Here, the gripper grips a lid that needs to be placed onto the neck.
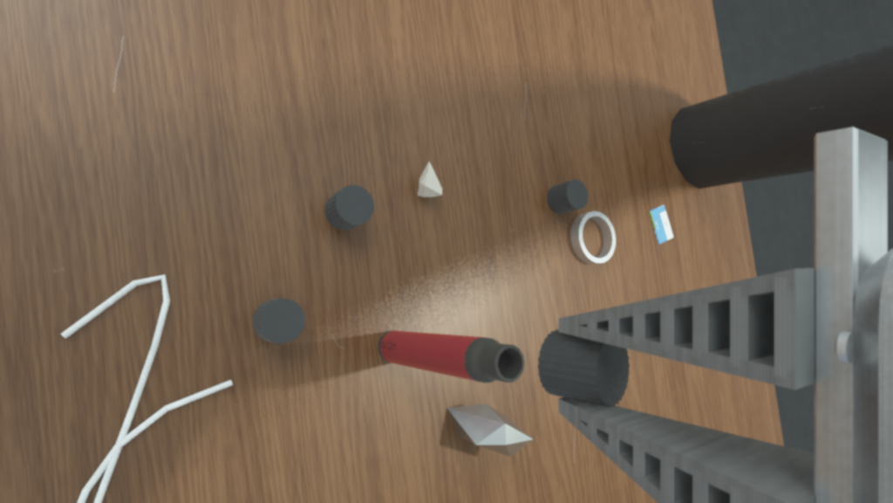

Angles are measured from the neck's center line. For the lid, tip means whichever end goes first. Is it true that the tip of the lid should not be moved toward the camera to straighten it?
Yes
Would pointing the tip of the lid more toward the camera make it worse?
Yes
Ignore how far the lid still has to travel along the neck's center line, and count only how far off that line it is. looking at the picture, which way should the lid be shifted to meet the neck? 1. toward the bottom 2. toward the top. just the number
1
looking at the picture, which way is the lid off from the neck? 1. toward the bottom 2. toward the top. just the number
2
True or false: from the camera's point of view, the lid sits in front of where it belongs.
True
